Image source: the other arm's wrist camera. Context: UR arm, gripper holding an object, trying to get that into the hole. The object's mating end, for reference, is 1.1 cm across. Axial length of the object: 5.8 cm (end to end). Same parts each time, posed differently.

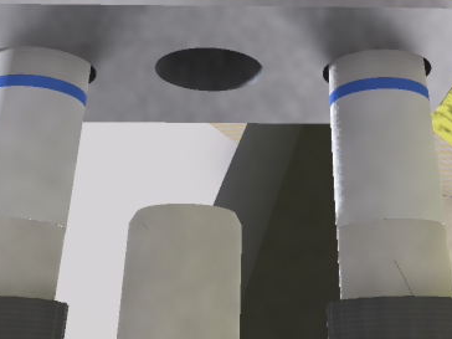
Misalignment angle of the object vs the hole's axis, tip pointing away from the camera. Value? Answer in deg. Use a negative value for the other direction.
0.0

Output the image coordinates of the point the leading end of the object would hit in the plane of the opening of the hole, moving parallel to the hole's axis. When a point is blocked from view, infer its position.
[196, 62]

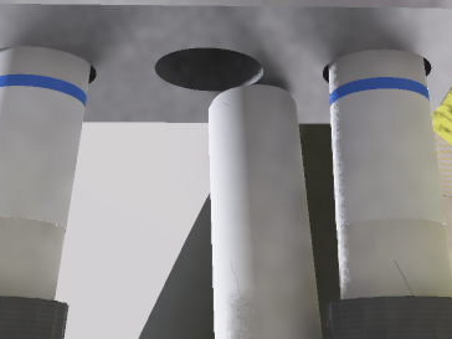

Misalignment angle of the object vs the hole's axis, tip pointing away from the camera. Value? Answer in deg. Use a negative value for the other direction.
+3.8

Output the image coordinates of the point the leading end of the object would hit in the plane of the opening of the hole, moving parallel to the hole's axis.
[252, 97]

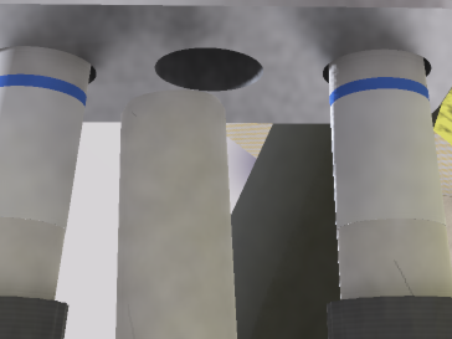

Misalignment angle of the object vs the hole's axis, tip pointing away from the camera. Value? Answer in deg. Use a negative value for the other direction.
-2.8

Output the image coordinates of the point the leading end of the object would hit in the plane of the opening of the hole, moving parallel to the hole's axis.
[177, 60]

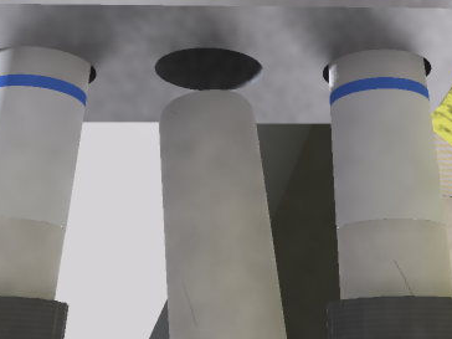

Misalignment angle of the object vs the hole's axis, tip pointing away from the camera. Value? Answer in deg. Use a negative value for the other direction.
+5.3

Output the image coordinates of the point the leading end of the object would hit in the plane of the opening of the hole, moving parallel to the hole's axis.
[207, 80]
